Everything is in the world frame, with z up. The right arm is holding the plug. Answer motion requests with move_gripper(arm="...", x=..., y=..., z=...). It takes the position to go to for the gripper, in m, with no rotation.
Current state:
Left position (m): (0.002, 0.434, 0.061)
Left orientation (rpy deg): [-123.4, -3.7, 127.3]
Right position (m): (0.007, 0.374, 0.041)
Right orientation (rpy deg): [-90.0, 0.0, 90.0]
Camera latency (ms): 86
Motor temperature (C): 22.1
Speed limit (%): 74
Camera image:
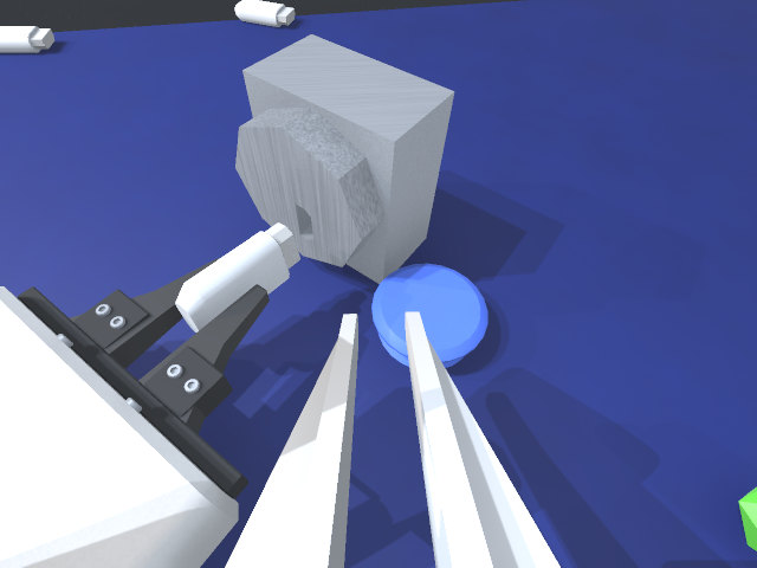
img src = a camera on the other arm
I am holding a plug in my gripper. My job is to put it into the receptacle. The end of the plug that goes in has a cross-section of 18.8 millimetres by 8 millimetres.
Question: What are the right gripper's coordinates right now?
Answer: (0.007, 0.374, 0.041)
